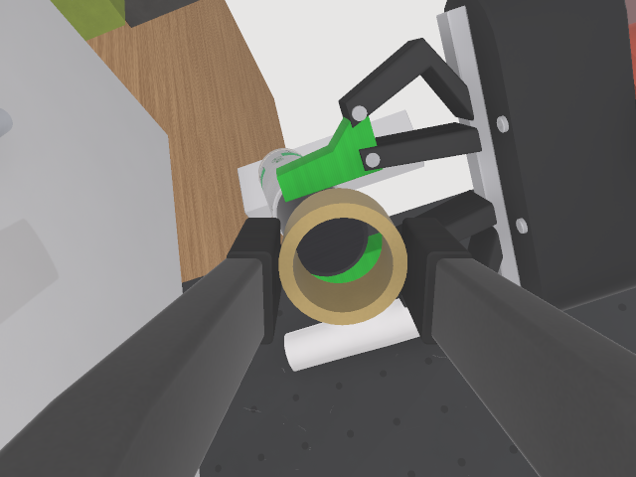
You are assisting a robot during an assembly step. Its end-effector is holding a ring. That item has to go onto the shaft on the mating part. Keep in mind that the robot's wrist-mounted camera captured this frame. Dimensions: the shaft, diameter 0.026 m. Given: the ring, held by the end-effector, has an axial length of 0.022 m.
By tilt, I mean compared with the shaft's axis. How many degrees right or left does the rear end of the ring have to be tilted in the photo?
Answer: 10° right.
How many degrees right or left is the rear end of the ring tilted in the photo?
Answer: 10° left.
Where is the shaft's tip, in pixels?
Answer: (329, 239)
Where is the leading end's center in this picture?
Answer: (338, 242)
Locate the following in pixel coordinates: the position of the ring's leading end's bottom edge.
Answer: (338, 294)
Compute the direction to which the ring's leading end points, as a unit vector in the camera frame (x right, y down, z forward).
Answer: [0.00, -0.27, 0.96]
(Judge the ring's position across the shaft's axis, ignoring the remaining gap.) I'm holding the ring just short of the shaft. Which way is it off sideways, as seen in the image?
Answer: Right.
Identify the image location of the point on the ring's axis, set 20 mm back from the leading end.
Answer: (342, 264)
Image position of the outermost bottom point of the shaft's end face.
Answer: (329, 272)
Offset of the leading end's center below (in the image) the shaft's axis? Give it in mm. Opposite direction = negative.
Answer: 0
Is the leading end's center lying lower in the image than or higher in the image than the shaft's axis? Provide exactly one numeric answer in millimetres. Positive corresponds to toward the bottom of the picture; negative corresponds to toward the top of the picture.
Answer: 0
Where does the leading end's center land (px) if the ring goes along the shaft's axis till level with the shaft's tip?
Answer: (336, 240)
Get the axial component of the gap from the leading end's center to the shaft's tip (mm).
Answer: 3 mm
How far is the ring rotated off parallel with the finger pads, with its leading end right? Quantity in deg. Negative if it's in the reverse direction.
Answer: 0
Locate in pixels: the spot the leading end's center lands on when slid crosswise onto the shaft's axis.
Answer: (331, 242)
